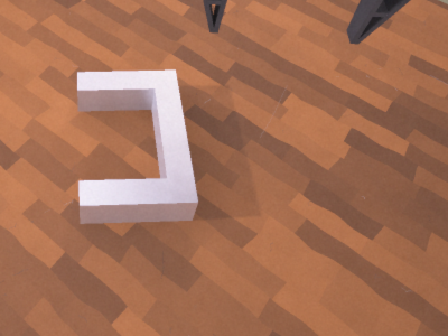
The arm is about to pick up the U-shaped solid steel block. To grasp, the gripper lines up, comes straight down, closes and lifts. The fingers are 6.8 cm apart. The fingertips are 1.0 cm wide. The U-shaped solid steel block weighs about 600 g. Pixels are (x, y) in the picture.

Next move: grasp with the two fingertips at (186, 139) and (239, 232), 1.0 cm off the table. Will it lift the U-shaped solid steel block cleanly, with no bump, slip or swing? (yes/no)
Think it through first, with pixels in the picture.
Way in: a finger hits the U-shaped solid steel block at (179, 125).
Answer: no
